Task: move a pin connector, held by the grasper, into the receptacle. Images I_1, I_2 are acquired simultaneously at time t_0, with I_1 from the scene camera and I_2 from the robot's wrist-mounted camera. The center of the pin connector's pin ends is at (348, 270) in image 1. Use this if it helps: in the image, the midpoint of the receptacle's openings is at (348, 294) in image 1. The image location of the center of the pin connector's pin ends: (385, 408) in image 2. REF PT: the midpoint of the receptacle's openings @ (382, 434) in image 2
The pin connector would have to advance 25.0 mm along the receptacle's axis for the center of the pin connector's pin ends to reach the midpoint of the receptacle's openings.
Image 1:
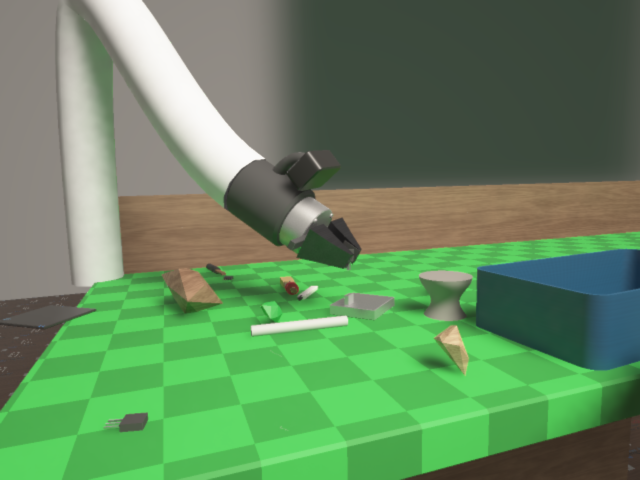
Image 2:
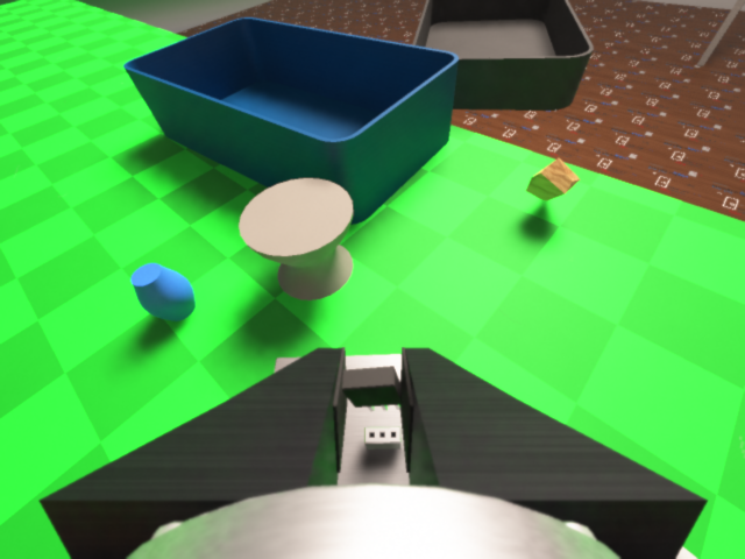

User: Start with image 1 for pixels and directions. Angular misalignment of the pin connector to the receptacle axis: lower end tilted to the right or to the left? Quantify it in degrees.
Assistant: 5° left

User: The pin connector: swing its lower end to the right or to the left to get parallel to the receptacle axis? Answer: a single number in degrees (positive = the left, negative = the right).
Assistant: -5

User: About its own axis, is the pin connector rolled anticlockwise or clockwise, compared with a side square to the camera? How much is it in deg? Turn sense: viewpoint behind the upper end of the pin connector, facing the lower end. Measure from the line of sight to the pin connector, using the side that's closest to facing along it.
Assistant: Unclear from this view: somewhere between 48° clockwise and 10° anticlockwise. A closer look or another angle would help.

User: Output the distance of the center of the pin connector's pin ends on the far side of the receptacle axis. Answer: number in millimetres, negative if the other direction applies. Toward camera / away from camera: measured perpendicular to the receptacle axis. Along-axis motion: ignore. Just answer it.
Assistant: -2.4

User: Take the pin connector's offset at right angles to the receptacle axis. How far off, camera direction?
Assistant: 2.4 mm too close to the camera.

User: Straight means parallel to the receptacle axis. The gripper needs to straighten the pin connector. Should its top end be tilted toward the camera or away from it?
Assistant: toward

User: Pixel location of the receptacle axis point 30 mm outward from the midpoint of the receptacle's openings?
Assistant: (348, 264)

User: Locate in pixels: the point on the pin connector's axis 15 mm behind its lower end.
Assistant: (349, 255)

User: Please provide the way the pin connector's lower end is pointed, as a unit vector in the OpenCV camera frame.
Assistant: [-0.06, 1.00, 0.03]

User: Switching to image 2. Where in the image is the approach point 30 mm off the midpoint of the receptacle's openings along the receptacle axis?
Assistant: (375, 407)

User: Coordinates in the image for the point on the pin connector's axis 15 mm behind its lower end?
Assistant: (373, 387)

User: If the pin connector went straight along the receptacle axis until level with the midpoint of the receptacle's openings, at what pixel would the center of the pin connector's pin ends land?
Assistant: (389, 430)

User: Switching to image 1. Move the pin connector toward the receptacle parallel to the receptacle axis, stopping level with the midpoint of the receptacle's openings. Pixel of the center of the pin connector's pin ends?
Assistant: (348, 294)

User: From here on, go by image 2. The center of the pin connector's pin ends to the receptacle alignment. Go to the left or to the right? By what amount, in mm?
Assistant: 2.1 mm left

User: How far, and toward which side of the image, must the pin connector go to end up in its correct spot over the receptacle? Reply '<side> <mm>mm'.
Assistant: left 2.1mm
